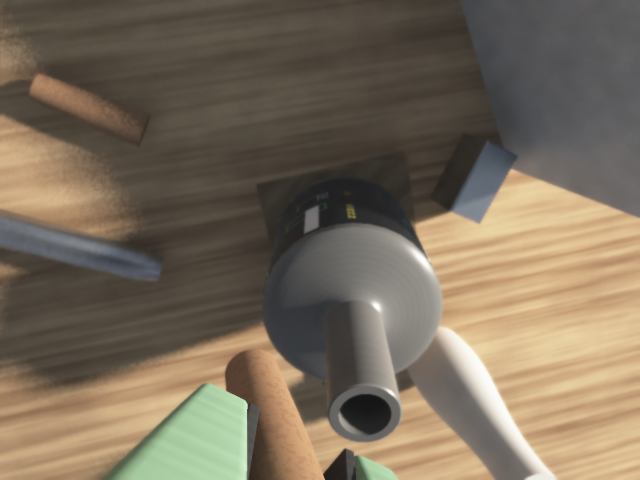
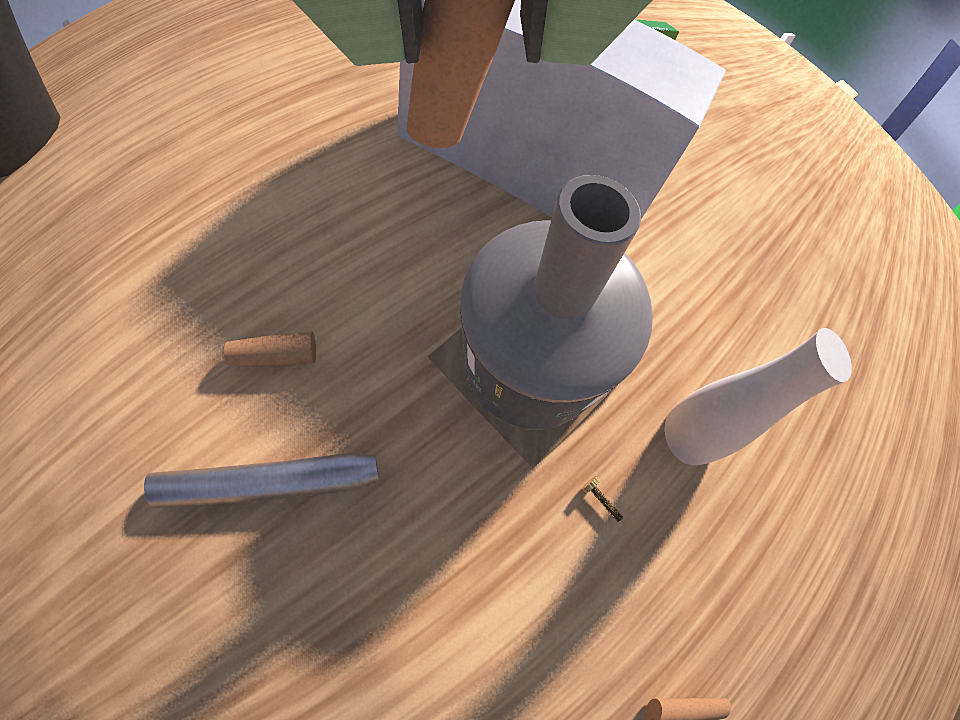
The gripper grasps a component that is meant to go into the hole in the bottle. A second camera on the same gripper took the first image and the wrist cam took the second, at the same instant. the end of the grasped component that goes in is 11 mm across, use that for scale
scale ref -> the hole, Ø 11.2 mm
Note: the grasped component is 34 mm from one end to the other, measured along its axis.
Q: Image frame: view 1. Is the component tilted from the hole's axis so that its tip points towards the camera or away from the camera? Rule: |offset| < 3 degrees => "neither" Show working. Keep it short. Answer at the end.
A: If it were straight, the component would be seen about 38° from end-on
It's seen about 38° from end-on
Its tail end leans 38 - 38 = 0°
So: neither

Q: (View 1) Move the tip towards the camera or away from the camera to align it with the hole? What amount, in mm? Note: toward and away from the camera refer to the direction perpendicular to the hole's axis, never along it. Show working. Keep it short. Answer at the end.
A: View 1: tip at [251, 371], hole at [365, 415]
View 2: tip at [434, 130], hole at [600, 206]
Let g be the gap along the axis, d the offset away from view 1's camera, and s the offset to the right in view 1
s ≈ -21.8 mm
In view 1 it looks -9.1 mm out along the axis: 0.67 g + 0.73 d + 0.11 s = -9.1
In view 2 it looks 2.4 mm out along the axis: 0.64 g - 0.42 d + 0.64 s = 2.4
Solving: g = 12.2 mm, d = -20.4 mm
So: Away, 20.4 mm

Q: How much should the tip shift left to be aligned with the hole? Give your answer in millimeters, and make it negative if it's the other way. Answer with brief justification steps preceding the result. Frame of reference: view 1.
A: Tip at [251, 371], hole at [365, 415]
Gap along the axis ≈ 12.1 mm
Pushed straight in, it lands at [259, 332]
Its miss has a component of 106.8 px left
Scale that way ≈ 4.9 px/mm
Offset = 106.8 / 4.9 = 21.8 mm
So: -21.8

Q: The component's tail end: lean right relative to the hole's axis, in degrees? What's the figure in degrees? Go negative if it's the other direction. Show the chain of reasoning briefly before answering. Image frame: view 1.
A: Tip at [251, 371]
20 mm back along its center line: [273, 460]
If it were straight, that would be at [232, 462]
The difference has a component of 40.1 px right
At about 7.32 px/mm, that's 40.1 / 7.32 = 5.5 mm
Its tail end leans asin(5.5 / 20) = 16° that way, so its tip points left
So: 16
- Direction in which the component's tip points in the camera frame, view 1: [-0.28, -0.38, 0.88]
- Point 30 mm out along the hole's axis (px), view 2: [651, 78]
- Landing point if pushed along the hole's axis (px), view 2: [439, 177]
